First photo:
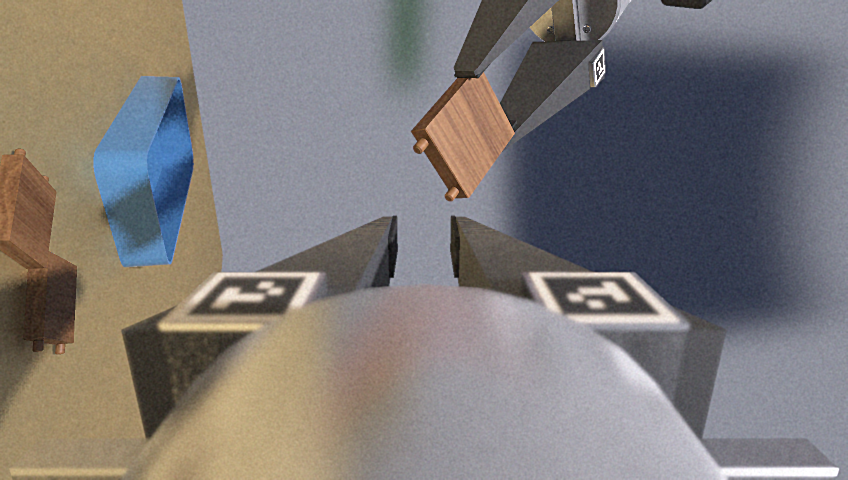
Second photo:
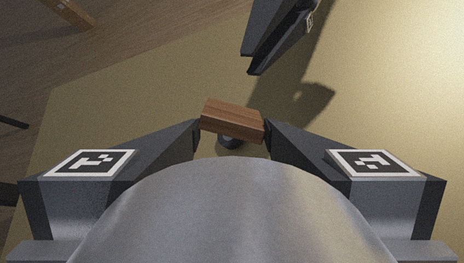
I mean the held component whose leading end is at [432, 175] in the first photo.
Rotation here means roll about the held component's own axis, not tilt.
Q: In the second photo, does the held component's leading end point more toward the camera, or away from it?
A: away

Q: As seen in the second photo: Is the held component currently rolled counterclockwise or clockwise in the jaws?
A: clockwise

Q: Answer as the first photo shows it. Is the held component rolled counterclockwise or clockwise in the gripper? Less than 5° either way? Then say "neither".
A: counterclockwise
